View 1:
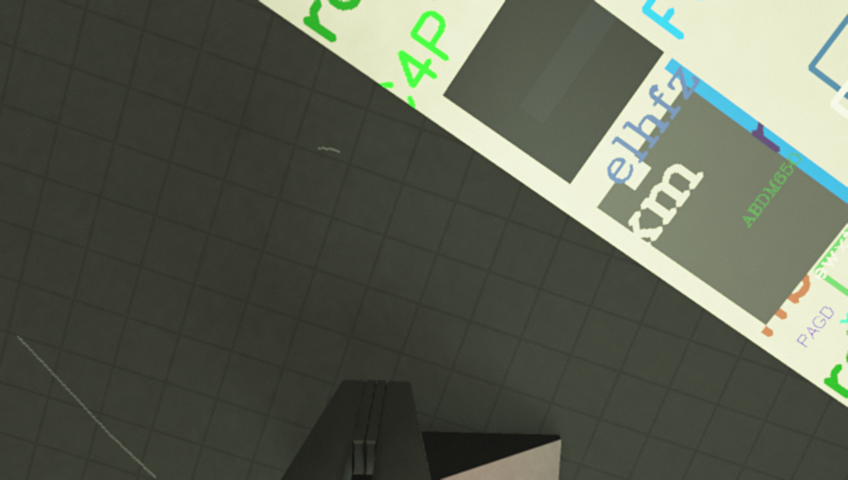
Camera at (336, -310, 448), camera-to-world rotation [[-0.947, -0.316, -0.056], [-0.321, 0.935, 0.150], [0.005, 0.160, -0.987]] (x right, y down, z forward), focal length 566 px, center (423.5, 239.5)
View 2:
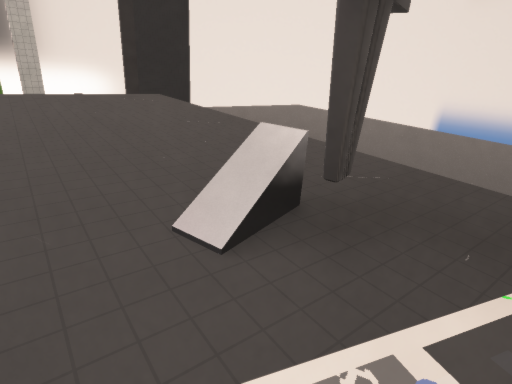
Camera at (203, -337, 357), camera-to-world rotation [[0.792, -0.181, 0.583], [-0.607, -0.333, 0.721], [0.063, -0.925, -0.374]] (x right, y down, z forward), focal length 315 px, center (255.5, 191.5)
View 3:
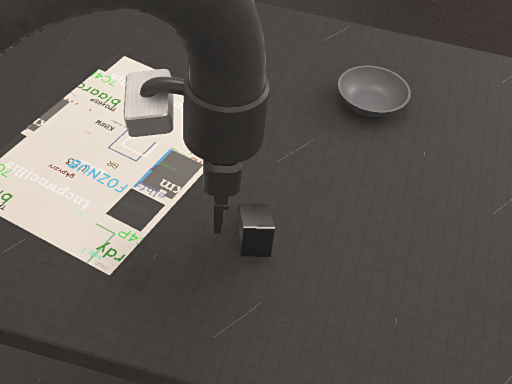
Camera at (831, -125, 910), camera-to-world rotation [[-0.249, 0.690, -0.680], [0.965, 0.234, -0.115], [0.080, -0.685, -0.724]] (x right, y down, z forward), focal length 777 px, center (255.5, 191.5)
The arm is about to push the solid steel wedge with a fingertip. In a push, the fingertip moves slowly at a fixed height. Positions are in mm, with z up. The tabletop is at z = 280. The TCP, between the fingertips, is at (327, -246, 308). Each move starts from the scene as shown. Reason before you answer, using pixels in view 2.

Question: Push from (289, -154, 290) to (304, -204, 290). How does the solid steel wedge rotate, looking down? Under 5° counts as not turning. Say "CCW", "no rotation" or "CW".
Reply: Center of mass: (256, 185)
Path: (183, 170) to (247, 192)
The line of the push goes through the center of mass.
That leaves almost no lever to turn it.
Answer: no rotation

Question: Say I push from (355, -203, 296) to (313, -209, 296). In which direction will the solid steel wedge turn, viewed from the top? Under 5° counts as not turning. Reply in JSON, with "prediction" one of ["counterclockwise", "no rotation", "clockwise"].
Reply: Center of mass: (256, 185)
Path: (308, 168) to (265, 181)
The line of the push goes through the center of mass.
That leaves almost no lever to turn it.
Answer: {"prediction": "no rotation"}

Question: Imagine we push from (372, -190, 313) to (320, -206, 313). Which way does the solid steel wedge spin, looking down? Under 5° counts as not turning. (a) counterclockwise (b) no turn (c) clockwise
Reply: Center of mass: (256, 185)
Path: (315, 137) to (273, 150)
The line of the push goes through the center of mass.
That leaves almost no lever to turn it.
Answer: b
